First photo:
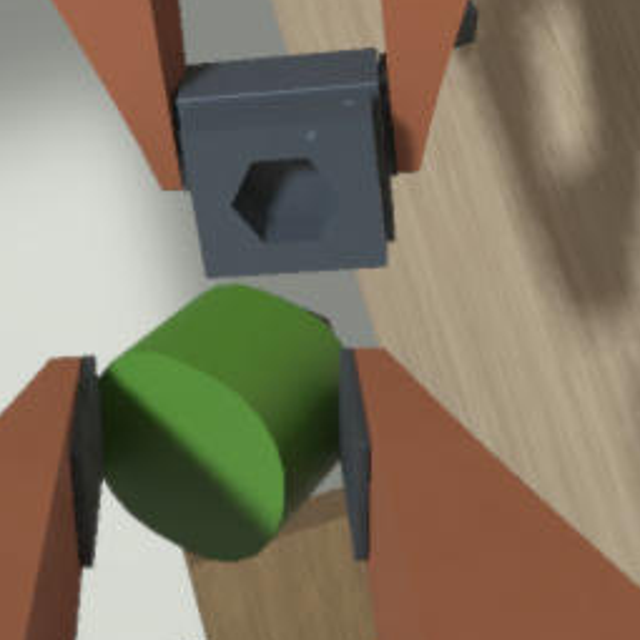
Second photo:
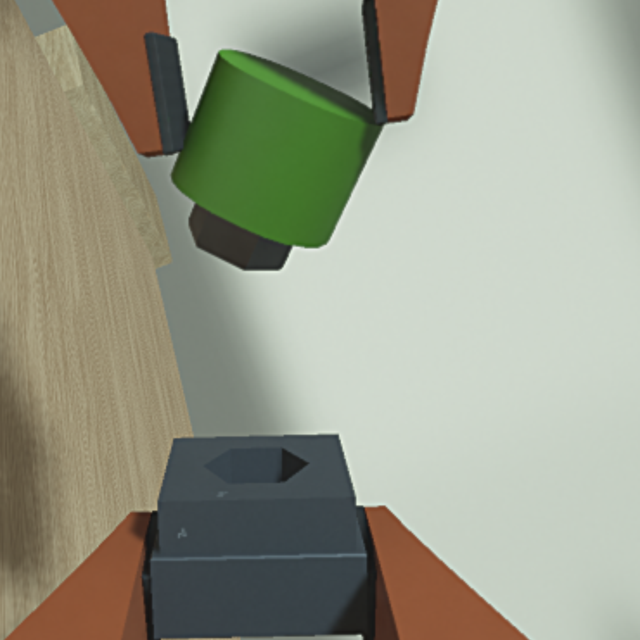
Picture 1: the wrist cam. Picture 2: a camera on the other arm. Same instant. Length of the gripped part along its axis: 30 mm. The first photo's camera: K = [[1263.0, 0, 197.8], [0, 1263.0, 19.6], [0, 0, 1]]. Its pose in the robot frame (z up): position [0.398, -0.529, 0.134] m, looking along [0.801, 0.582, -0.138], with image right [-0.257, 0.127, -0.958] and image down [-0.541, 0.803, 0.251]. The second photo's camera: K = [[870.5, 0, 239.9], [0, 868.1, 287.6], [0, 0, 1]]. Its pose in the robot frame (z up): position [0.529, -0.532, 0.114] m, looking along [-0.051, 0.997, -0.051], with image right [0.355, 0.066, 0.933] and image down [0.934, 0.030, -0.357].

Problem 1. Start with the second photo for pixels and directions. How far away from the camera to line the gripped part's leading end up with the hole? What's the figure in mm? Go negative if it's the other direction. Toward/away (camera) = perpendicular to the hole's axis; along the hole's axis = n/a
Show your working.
The second photo: tip at [233, 248], hole at [256, 464]
The first photo: tip at [293, 352], hole at [285, 201]
Let g be the gap along the axis, d the offset away from the second photo's camera, and s the offset to the right in the second photo
s ≈ -2.8 mm
In the second photo it looks 36.8 mm out along the axis: 0.93 g + 0.37 d = 36.8
In the first photo it looks 21.3 mm out along the axis: 0.54 g + 0.82 d + 0.18 s = 21.3
Solving: g = 39.3 mm, d = 0.7 mm
Final answer: -0.7
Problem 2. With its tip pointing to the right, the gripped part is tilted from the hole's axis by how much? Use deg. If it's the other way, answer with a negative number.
-24
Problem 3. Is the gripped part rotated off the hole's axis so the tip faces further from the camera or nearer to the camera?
Further
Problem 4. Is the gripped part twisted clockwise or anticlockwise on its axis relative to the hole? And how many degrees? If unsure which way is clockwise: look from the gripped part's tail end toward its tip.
Clockwise, 15°
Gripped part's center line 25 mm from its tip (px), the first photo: [202, 437]
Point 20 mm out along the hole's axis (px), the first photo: [279, 269]
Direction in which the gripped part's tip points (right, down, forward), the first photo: [0.53, -0.22, 0.82]
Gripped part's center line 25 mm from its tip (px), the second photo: [290, 114]
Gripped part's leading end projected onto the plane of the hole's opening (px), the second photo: [240, 463]
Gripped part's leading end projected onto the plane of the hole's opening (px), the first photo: [302, 203]
